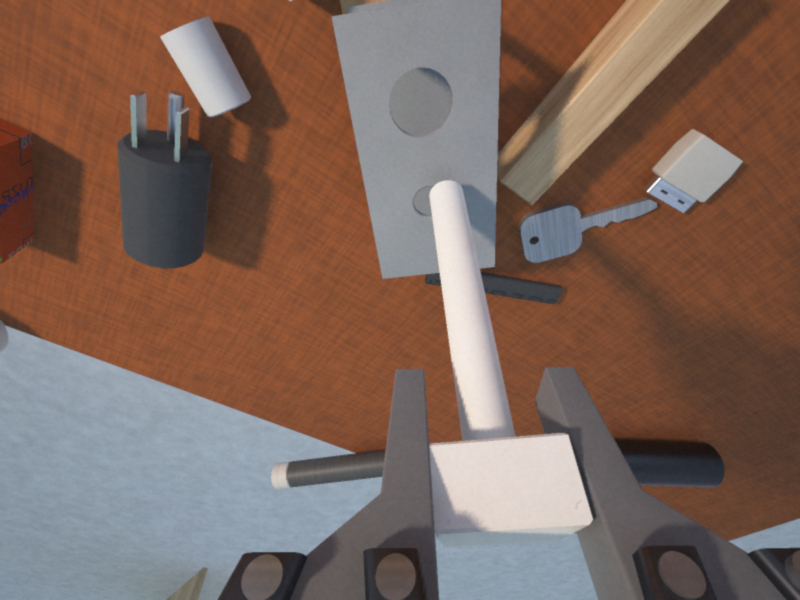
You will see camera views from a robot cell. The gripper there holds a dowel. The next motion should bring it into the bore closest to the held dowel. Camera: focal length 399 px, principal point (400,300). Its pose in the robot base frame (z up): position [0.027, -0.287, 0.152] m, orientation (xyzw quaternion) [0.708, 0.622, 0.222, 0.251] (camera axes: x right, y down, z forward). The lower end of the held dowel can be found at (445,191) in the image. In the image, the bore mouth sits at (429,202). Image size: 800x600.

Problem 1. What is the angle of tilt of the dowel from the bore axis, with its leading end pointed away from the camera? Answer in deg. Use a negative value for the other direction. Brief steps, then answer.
If it were straight, the dowel would be seen about 25° from end-on
It's seen about 39° from end-on
Its rear end leans 39 - 25 = 14° farther from the camera, so its leading end points closer to the camera
So: -14

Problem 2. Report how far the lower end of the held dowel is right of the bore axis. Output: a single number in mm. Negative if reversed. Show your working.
Leading end at (445,191), bore at (429,202)
Gap along the axis ≈ 3.0 mm
Pushed straight in, it lands at (444,187)
Its miss has a component of 17.3 px right
Scale that way ≈ 3.49 px/mm
Offset = 17.3 / 3.49 = 5.0 mm
So: +5.0

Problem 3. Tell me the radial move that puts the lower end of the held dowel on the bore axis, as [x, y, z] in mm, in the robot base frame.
[4.2, -4.6, 0.0]

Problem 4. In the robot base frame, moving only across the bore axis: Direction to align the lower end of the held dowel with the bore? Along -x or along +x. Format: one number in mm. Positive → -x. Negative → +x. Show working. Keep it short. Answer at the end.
Move right ≈ -5.0 mm, along [-0.09, 1.00, 0.00]
Move farther from the camera ≈ 3.7 mm, along [1.00, 0.09, 0.00]
x: -5.0 × -0.09 + 3.7 × 1.0 = 4.2 mm
So: -4.2

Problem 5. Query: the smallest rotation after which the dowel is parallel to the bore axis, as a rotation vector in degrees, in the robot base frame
[1, -15, 0]

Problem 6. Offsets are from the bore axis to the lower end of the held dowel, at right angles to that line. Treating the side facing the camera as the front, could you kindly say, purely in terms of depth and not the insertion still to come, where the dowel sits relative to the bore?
In front of it

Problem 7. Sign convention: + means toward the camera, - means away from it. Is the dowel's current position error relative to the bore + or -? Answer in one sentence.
The error is +.

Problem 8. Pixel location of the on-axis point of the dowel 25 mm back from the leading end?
(457,257)

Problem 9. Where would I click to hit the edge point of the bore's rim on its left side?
(413,205)

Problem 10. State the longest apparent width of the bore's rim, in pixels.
33

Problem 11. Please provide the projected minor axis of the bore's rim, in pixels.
30

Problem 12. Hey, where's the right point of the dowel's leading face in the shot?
(457,189)

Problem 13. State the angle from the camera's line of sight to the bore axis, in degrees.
26

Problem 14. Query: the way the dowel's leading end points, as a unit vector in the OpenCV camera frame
[-0.04, -0.80, 0.59]

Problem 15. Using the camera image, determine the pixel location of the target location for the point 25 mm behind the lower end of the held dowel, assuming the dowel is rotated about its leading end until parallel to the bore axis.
(455,236)

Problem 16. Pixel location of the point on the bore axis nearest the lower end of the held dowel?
(430,207)
